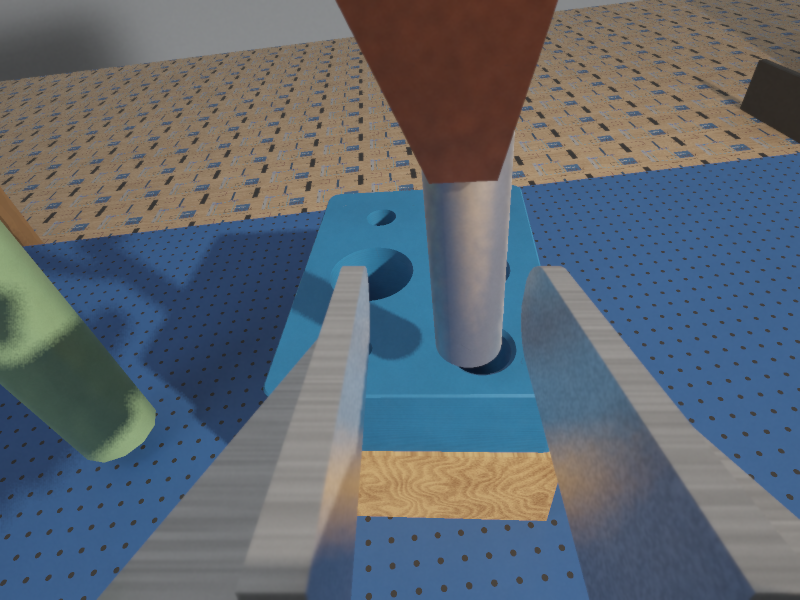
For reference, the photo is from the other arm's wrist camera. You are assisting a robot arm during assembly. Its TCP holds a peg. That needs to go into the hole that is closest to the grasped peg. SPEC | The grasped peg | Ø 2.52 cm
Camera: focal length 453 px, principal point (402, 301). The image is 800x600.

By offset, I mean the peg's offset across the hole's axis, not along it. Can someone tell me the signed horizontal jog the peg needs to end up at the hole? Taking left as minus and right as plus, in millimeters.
+5 mm

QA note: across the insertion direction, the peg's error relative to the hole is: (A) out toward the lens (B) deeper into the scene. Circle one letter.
A
